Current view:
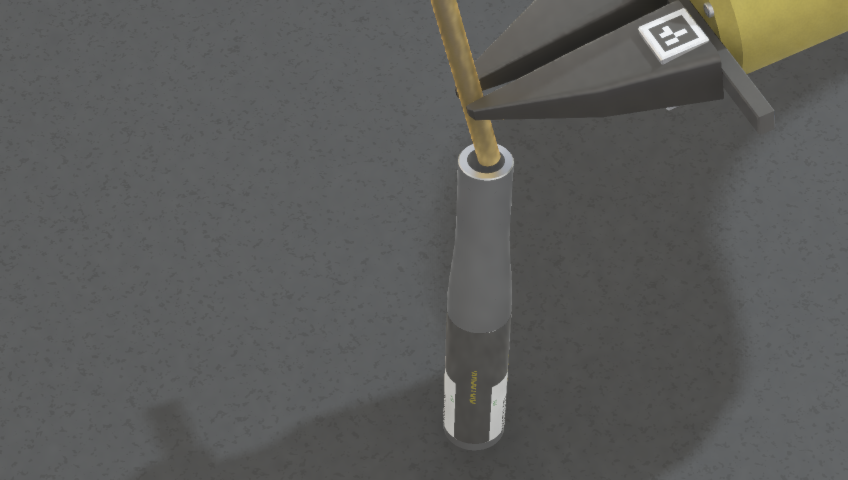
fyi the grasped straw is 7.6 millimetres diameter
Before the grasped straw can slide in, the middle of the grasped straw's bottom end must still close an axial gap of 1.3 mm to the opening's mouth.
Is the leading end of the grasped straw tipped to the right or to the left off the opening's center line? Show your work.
Leading end at (489, 157)
50 mm back along its center line: (458, 53)
If it were straight, that would be at (494, 42)
The difference has a component of 35.1 px to the left
At about 3.16 px/mm, that's 35.1 / 3.16 = 11.1 mm
Its upper end leans asin(11.1 / 50) = 13° that way, so its leading end points to the right
Answer: right
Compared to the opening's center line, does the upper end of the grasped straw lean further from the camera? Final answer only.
no
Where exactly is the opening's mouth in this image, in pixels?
(486, 160)
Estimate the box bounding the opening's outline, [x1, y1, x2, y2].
[467, 147, 504, 173]
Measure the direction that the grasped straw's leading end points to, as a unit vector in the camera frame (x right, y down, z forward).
[0.22, 0.63, 0.75]
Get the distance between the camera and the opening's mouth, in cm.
68.4 cm
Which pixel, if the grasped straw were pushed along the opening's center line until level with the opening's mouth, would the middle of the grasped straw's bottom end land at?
(489, 160)
